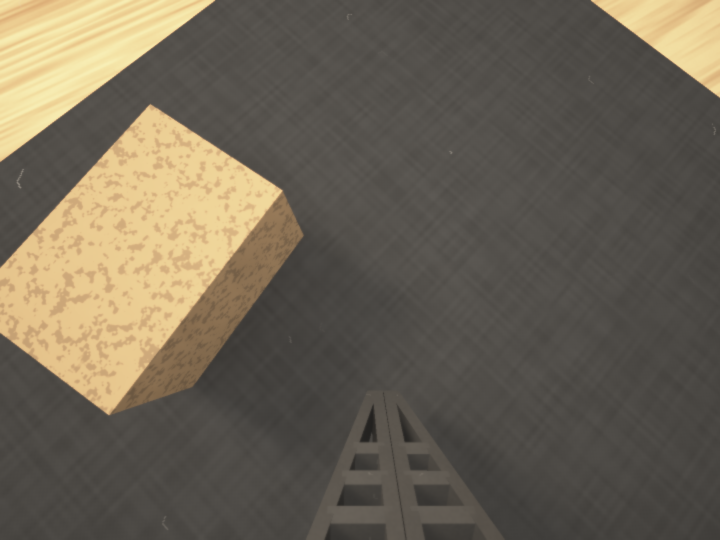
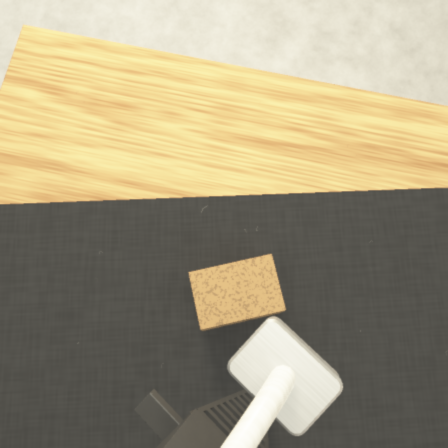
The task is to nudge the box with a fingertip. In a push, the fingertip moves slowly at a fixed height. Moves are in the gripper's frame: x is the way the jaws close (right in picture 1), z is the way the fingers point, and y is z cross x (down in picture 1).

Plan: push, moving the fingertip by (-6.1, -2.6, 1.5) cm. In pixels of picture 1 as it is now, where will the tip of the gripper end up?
(198, 306)

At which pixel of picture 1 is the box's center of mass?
(174, 262)

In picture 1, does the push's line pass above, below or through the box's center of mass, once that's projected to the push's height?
Below it

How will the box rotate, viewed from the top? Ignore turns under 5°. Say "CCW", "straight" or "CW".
CW

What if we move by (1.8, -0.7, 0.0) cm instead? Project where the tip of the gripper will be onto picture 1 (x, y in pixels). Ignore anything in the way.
(441, 386)

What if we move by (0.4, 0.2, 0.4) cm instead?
(392, 400)
